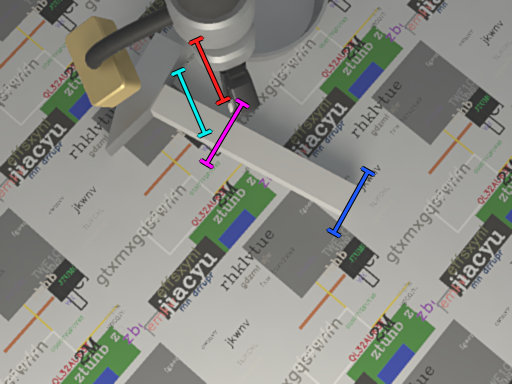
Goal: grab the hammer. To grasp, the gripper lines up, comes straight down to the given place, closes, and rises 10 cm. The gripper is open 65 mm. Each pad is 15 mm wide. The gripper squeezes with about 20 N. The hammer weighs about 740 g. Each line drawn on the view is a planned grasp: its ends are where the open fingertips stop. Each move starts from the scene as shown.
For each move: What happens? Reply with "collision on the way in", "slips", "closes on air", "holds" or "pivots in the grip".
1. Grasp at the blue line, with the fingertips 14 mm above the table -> pivots in the grip
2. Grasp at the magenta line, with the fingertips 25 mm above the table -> closes on air
